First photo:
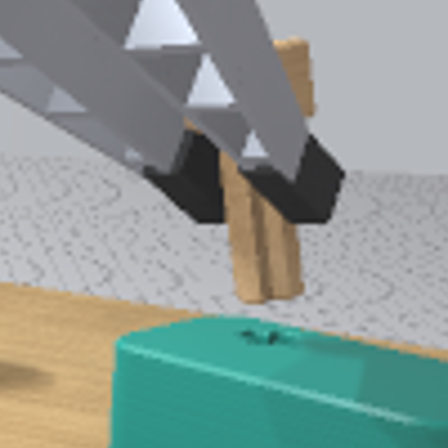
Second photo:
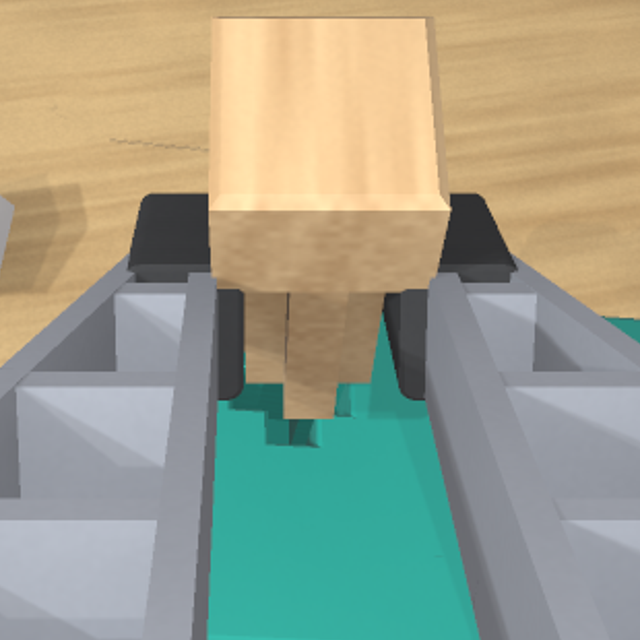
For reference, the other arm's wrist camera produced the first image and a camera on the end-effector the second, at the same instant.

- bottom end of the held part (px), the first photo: (270, 297)

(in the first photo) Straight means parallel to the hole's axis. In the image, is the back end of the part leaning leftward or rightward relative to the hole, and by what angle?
Leftward, 11°
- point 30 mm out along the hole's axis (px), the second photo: (334, 248)
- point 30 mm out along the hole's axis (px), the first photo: (282, 206)

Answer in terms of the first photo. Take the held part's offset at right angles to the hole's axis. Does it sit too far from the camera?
No.

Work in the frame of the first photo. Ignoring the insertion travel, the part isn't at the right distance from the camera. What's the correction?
Move it farther from the camera.
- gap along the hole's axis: 9.7 mm
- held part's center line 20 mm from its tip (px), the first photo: (260, 209)
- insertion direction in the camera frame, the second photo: [-0.14, 0.66, 0.74]
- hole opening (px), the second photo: (292, 388)
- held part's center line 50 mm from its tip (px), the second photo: (323, 139)
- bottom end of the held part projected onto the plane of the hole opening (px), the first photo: (266, 339)
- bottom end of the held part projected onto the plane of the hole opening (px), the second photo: (294, 404)
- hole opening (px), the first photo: (271, 337)
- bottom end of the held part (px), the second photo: (307, 363)
